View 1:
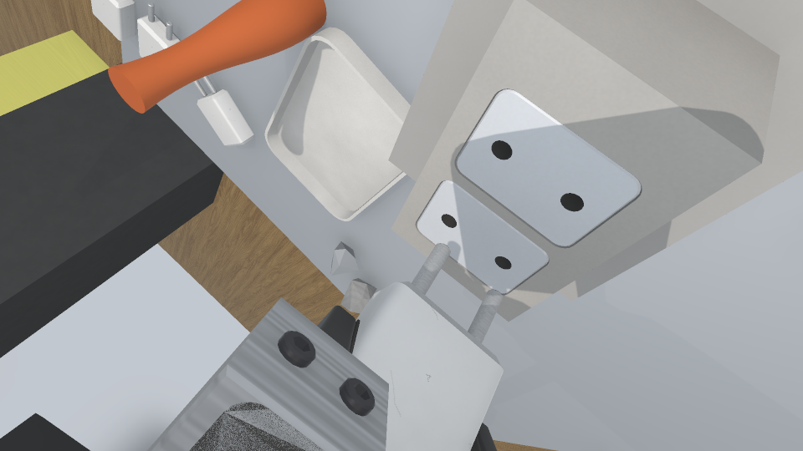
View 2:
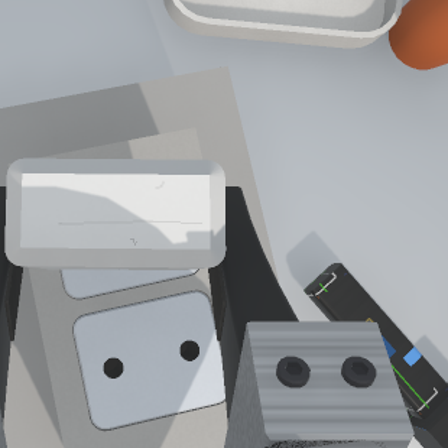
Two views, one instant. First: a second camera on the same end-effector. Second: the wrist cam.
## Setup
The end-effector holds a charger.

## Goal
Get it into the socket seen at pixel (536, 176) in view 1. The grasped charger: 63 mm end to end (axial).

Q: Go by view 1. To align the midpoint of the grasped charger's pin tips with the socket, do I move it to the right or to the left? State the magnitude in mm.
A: 0.1 mm right

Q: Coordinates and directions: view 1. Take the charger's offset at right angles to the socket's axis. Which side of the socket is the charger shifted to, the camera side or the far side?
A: The far side, 30.8 mm.

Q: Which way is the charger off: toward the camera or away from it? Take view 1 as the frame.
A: Away from the camera, 30.8 mm.

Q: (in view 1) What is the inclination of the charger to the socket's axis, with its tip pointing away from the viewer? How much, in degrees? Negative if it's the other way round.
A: -1

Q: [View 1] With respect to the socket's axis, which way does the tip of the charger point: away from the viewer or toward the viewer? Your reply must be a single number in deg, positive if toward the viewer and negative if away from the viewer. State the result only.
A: +1

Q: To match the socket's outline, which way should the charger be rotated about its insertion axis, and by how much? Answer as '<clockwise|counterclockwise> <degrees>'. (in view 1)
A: counterclockwise 13

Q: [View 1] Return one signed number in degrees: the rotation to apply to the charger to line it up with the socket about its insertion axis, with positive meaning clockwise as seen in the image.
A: -13

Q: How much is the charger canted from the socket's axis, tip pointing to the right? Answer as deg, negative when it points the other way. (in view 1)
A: -5
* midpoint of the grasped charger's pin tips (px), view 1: (470, 270)
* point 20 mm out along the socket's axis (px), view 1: (497, 232)
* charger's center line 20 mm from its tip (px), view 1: (436, 331)
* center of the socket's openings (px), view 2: (151, 359)
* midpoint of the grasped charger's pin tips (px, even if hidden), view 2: (115, 235)
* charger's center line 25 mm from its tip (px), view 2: (115, 228)
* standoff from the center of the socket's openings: 9.7 mm
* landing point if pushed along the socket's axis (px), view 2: (112, 237)
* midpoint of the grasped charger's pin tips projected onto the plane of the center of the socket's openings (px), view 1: (486, 247)
